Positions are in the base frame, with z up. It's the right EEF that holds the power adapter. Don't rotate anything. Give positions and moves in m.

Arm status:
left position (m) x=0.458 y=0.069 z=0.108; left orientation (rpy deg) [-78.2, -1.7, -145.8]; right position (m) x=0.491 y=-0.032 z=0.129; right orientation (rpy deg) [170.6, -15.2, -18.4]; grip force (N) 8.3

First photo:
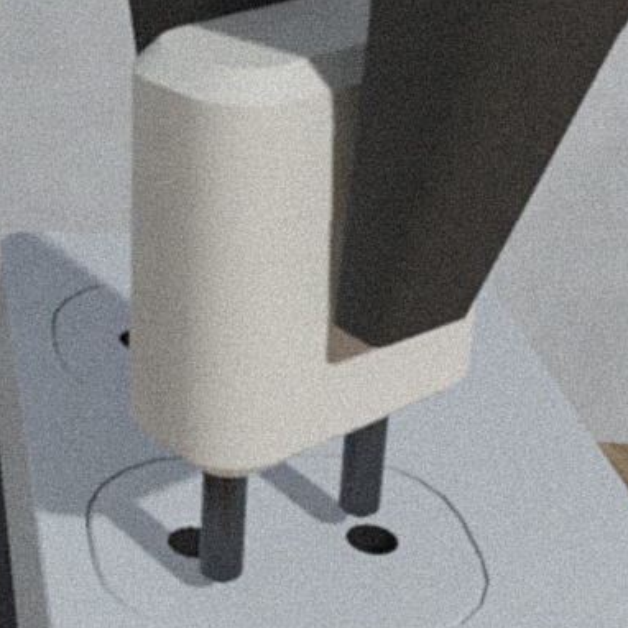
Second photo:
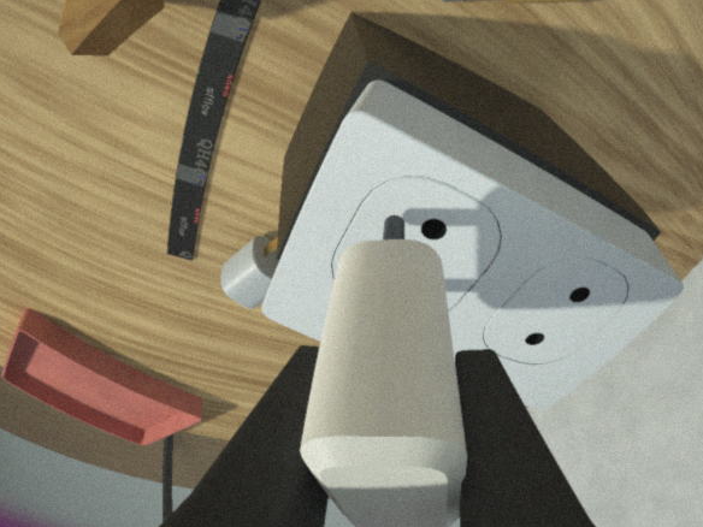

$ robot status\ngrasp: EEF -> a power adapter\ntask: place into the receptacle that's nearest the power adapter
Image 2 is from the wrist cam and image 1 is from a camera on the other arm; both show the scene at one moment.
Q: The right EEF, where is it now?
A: x=0.491 y=-0.032 z=0.129
